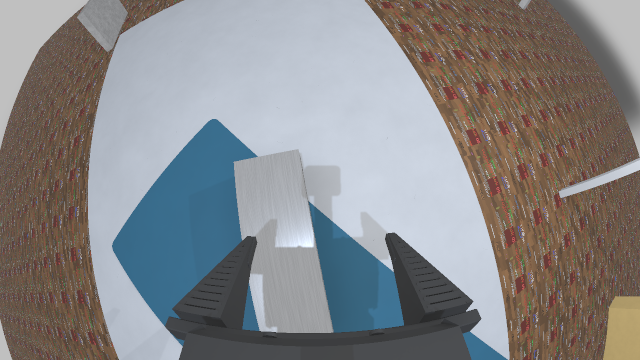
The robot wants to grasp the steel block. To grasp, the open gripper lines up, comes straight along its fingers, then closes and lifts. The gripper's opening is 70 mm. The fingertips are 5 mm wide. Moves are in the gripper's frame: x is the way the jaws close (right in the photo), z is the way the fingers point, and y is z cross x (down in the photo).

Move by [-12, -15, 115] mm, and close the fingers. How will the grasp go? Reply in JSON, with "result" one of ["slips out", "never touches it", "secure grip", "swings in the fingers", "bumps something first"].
{"result": "never touches it"}

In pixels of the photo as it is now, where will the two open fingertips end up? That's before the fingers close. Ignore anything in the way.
[267, 139] and [343, 137]

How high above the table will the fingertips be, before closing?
32 mm
